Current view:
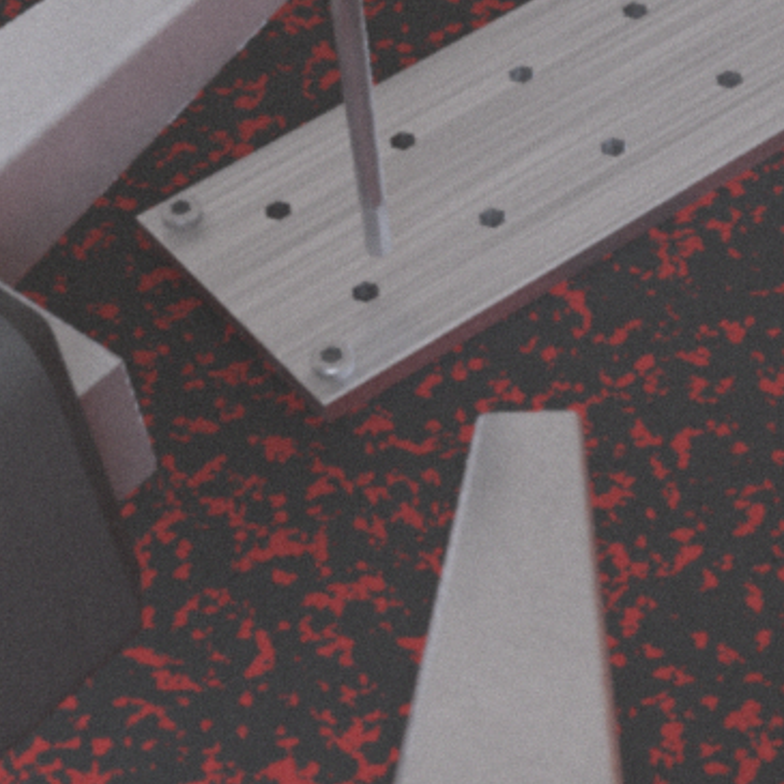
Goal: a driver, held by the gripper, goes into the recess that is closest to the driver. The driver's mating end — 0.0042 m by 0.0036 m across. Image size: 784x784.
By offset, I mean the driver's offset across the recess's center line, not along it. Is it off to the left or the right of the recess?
right
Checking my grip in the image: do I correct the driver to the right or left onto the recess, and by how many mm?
Left, 2.9 mm
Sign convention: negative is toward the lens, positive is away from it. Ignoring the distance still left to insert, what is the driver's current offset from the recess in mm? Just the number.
0.8
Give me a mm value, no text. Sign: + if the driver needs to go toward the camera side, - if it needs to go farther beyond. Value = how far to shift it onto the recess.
0.8
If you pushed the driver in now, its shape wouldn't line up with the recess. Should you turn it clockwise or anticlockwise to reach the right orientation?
Turn it clockwise.
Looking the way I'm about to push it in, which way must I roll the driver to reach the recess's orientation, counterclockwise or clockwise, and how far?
Clockwise, 12°.
